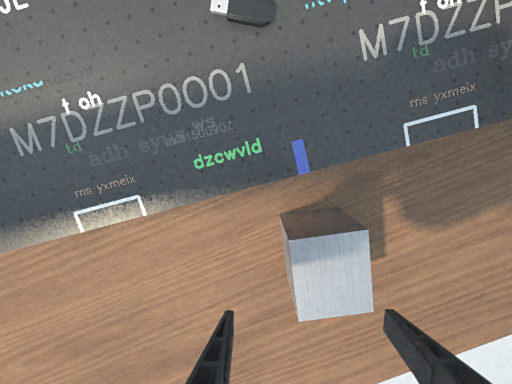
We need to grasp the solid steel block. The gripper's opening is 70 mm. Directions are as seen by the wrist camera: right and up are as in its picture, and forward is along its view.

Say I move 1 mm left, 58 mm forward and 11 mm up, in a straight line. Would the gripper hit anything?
Yes

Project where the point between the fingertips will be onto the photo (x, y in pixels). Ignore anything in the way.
[290, 262]

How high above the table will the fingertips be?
43 mm

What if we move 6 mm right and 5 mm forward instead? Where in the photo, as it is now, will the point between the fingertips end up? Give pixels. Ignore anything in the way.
[320, 315]

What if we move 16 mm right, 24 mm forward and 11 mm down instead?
[328, 320]

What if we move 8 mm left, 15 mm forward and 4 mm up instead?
[288, 297]

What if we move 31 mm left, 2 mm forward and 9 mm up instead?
[243, 300]

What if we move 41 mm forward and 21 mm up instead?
[295, 255]

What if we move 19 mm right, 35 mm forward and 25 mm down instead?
[329, 334]

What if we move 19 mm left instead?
[268, 320]
